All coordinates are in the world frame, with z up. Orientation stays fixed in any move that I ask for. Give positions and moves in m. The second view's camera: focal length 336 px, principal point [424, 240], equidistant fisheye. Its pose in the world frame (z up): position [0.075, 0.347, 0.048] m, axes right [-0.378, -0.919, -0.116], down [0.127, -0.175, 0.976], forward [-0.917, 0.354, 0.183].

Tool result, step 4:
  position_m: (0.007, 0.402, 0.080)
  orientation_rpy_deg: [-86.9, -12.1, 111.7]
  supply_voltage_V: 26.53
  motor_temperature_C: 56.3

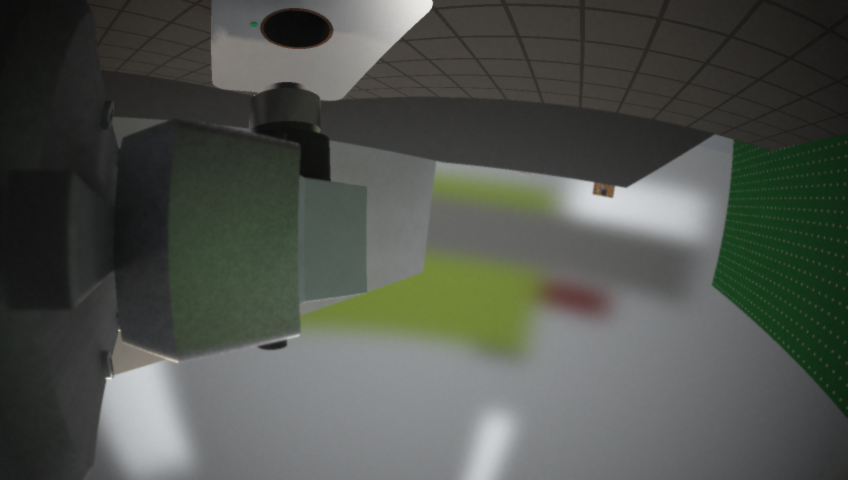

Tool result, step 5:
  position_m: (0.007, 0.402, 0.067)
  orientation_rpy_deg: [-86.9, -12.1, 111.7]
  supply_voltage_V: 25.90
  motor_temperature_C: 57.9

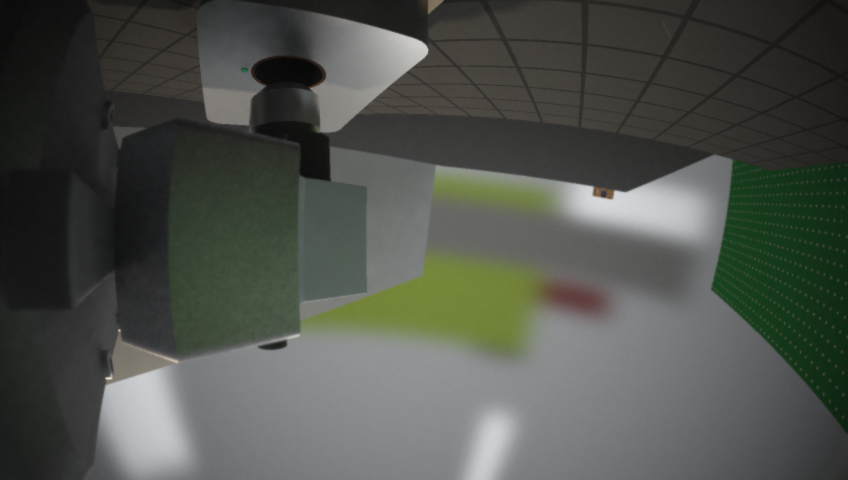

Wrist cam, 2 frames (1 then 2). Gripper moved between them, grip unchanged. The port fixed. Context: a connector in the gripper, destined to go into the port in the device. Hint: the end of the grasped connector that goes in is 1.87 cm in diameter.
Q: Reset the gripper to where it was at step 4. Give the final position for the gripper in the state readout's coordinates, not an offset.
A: (0.007, 0.402, 0.080)
